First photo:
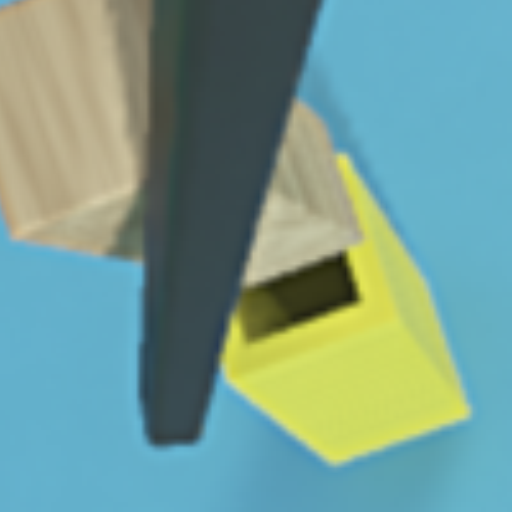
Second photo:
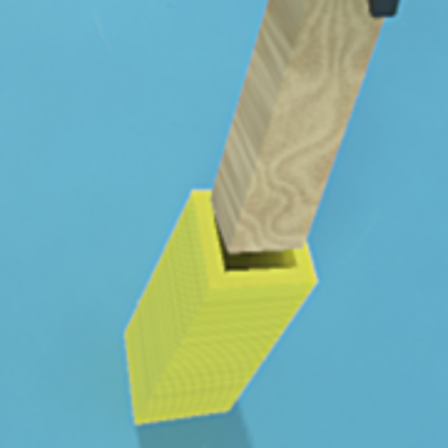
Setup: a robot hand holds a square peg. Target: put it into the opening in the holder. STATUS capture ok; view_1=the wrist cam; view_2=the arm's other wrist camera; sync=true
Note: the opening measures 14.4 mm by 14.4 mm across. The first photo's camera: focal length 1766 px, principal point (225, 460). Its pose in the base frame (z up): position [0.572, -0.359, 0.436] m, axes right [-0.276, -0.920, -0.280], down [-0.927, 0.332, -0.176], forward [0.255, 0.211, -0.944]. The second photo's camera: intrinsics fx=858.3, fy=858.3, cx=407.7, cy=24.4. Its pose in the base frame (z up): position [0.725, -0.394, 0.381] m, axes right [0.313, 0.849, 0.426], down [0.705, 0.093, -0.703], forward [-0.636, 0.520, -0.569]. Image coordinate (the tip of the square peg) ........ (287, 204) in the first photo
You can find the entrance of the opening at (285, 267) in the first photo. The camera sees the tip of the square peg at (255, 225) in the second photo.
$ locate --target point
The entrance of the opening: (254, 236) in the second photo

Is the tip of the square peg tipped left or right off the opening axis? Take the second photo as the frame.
Right

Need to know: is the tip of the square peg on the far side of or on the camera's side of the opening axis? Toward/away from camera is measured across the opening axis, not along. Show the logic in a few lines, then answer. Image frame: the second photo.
The second photo: tip at (255, 225), opening at (254, 236)
The first photo: tip at (287, 204), opening at (285, 267)
Let g be the gap along the axis, d the offset away from the second photo's camera, and s the offset to the right in the second photo
s ≈ -0.9 mm
In the second photo it looks 1.7 mm out along the axis: 0.62 g + 0.78 d = 1.7
In the first photo it looks 5.0 mm out along the axis: 0.37 g - 0.48 d + 0.8 s = 5.0
Solving: g = 9.0 mm, d = -5.0 mm
Final answer: Camera's side

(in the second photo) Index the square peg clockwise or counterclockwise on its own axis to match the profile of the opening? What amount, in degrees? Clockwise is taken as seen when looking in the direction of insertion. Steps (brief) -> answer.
Across its tip, its midline runs from (218, 226) to (290, 223)
Matched to the opening, that would run from (218, 226) to (290, 223)
So it's rolled about 0°
Final answer: 0 degrees

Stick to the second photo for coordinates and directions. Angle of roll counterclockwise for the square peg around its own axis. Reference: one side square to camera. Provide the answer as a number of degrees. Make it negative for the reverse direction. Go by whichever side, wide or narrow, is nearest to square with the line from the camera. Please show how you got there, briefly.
Across its tip, its midline runs from (218, 226) to (290, 223)
Square to the camera, that would run from (218, 214) to (291, 236)
So it's rolled about 28° counterclockwise
Final answer: 28

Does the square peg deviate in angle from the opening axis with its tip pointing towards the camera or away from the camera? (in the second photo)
Towards

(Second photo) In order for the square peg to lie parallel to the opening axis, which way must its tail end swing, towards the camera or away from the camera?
Towards
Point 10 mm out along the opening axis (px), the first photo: (262, 241)
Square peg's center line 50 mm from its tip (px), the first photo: (193, 157)
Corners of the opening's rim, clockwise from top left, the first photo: (210, 233), (326, 188), (363, 302), (245, 346)
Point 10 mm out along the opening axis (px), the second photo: (272, 204)
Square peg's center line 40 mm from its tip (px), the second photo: (317, 31)
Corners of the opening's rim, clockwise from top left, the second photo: (211, 204), (281, 203), (298, 267), (224, 272)
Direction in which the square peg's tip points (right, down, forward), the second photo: [-0.32, 0.86, 0.39]
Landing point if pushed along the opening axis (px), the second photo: (239, 252)
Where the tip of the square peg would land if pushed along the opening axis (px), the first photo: (306, 229)
